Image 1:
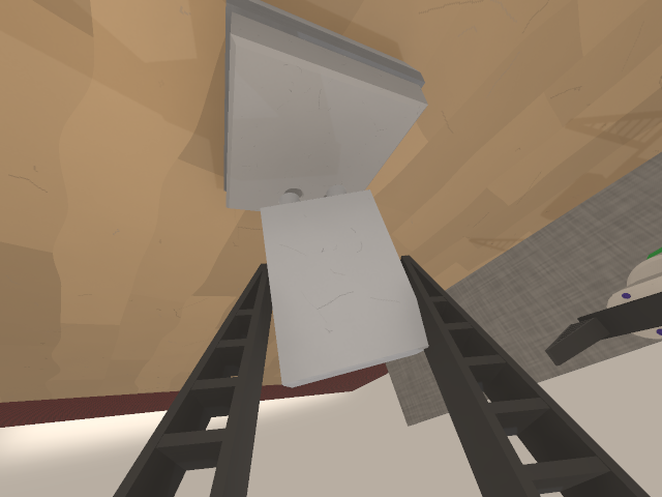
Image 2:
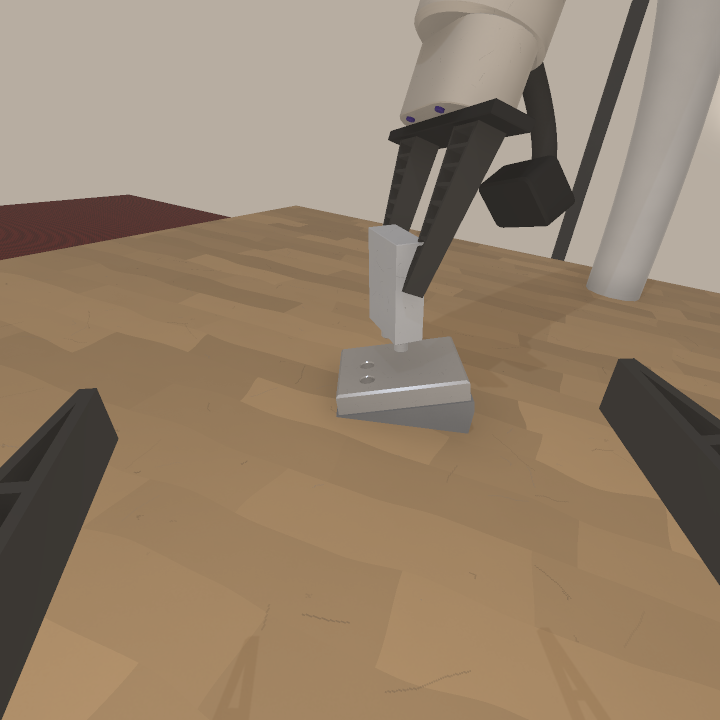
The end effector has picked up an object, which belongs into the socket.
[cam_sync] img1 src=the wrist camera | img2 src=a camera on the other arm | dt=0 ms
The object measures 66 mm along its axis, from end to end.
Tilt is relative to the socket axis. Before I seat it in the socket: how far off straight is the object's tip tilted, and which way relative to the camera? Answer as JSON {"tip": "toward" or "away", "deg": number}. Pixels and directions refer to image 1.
{"tip": "away", "deg": 5}

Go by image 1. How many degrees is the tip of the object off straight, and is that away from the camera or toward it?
5°, away from the camera

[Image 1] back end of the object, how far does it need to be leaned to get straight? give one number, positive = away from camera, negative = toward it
+5°

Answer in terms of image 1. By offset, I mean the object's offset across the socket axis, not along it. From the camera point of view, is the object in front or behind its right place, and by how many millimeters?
In front, 19.8 mm

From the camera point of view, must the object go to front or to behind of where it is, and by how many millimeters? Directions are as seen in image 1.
To behind, 19.8 mm

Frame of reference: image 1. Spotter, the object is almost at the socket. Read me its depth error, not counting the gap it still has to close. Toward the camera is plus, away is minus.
+19.8 mm

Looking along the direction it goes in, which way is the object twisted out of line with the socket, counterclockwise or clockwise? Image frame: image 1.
It's twisted 20° counterclockwise out of line.

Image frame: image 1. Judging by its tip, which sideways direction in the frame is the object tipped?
Left

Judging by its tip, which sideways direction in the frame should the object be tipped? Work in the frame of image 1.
Right

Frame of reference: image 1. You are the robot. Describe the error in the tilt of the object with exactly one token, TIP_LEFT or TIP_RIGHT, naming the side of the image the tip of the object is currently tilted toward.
TIP_LEFT
